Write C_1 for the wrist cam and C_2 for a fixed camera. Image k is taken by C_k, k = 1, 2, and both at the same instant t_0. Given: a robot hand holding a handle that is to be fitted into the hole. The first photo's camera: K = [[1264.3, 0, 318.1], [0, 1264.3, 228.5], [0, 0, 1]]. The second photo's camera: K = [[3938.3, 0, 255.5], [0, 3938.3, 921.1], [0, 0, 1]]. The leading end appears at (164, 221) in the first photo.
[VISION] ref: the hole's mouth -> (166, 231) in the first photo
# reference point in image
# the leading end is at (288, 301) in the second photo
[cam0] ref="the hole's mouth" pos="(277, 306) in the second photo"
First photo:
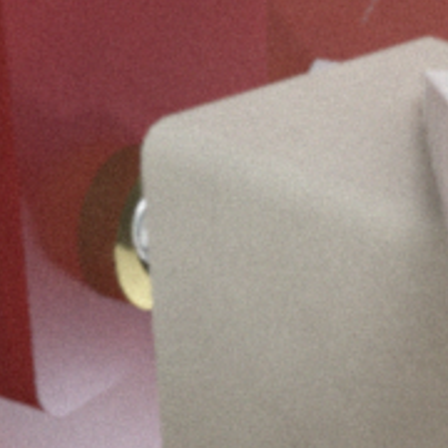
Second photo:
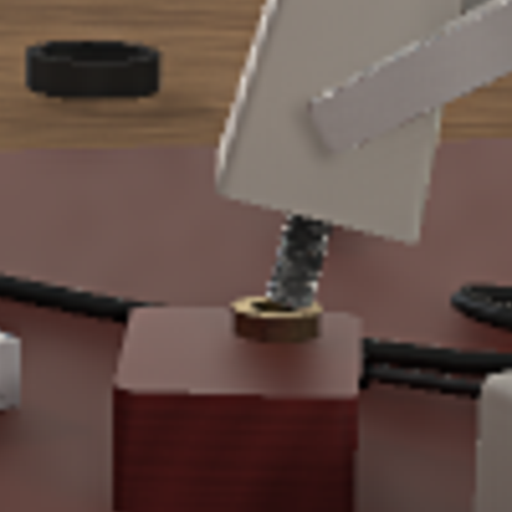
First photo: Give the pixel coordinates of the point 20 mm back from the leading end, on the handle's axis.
(333, 283)
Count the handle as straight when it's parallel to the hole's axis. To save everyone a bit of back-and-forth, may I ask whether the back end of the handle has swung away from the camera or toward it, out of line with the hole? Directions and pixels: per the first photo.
Toward
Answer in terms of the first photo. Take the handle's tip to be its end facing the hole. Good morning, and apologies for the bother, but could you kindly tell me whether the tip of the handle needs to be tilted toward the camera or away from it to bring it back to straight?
Toward
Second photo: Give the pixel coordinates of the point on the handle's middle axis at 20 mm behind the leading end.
(319, 183)
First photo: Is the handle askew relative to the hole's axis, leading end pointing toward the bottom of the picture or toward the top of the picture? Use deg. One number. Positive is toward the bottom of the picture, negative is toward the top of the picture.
-5
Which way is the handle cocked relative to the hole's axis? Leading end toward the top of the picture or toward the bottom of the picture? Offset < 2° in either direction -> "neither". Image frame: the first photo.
Up
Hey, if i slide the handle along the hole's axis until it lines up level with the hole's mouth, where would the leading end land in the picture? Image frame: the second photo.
(288, 309)
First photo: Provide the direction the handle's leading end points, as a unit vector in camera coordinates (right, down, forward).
[-0.74, -0.25, 0.62]
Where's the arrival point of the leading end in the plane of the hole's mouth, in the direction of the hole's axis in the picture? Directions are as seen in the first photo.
(152, 218)
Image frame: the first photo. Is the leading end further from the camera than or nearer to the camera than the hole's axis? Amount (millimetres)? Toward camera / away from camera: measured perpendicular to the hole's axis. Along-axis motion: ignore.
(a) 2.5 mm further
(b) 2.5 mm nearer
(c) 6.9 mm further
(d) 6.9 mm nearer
b
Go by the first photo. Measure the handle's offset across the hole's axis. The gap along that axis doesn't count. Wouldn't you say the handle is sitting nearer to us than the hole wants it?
Yes
